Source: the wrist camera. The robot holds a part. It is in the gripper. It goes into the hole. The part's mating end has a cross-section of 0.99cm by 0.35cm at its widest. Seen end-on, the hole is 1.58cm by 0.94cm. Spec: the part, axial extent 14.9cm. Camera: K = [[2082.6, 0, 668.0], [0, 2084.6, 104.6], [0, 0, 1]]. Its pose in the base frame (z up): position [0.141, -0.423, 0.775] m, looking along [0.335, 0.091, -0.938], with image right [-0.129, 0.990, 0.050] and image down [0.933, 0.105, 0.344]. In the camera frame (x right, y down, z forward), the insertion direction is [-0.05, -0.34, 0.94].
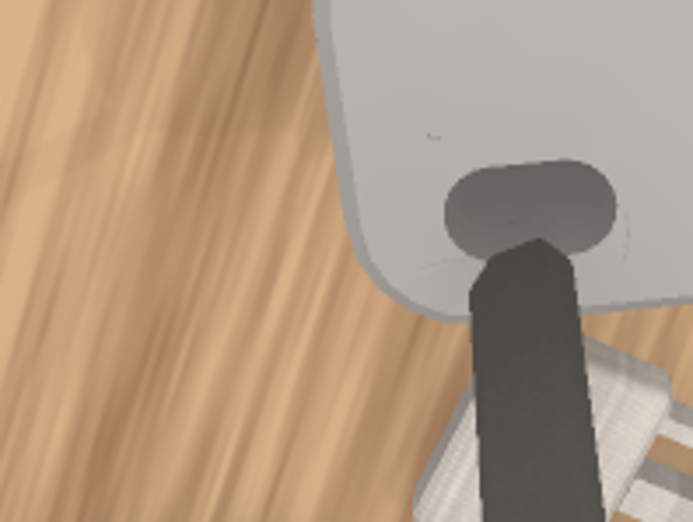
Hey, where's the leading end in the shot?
(518, 255)
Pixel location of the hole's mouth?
(530, 211)
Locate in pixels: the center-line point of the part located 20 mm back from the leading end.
(531, 396)
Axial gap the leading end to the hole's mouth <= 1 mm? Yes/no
yes
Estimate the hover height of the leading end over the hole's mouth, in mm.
0.6
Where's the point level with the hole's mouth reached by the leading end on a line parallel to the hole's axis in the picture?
(518, 252)
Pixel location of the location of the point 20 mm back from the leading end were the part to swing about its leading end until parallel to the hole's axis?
(514, 355)
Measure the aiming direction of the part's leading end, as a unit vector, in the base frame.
[-0.20, -0.09, -0.98]
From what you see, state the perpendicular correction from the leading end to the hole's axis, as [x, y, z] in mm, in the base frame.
[-4.2, 0.6, 0.0]
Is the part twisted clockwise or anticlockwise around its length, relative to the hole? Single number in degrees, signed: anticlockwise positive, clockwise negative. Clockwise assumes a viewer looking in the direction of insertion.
17
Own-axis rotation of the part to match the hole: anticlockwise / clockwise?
clockwise
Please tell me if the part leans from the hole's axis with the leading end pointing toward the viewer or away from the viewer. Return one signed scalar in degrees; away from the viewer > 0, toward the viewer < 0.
-12
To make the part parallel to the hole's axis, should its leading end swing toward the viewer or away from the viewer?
away
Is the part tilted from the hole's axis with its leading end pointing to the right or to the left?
left
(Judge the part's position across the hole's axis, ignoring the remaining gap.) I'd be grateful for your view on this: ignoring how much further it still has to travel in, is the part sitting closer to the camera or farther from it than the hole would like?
farther
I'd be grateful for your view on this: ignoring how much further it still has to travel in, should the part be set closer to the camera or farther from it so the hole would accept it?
closer
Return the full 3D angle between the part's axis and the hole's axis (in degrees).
12
